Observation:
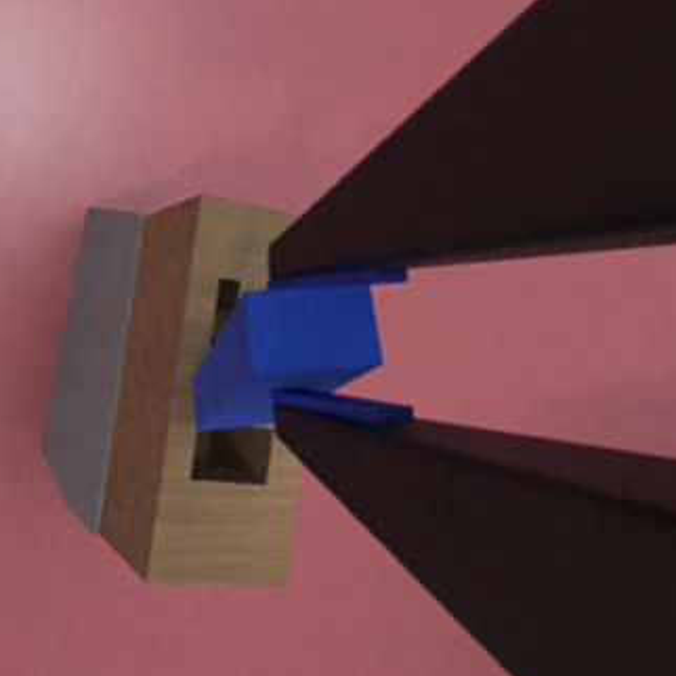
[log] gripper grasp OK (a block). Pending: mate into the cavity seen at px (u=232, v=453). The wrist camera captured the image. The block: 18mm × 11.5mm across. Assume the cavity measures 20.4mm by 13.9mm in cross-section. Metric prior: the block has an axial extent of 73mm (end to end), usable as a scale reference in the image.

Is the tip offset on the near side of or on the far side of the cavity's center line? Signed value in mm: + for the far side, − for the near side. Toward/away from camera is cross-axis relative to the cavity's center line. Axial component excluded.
-7.6
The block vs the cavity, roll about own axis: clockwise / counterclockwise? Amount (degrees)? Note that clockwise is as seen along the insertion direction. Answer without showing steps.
Counterclockwise, 11°
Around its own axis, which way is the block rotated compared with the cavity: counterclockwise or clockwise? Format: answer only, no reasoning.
Counterclockwise
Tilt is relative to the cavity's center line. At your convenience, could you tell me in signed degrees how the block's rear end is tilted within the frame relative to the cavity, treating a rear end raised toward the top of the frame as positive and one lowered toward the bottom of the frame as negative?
+8°
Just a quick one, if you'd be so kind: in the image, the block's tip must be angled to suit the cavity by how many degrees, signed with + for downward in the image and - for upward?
-8°
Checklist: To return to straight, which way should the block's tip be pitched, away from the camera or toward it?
The tip should be pitched 19° toward the camera.
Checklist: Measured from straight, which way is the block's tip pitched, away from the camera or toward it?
The tip is pitched 19° away from the camera.
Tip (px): [232, 402]
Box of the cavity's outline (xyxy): [189, 420, 274, 485]
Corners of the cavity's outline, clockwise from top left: [198, 420], [274, 428], [266, 485], [189, 479]
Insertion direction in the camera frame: [-0.38, 0.03, 0.92]
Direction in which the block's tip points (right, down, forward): [-0.11, 0.27, 0.96]
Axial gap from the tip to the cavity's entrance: 7.3 mm
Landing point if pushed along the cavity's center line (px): [219, 399]
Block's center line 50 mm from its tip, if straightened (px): [357, 432]
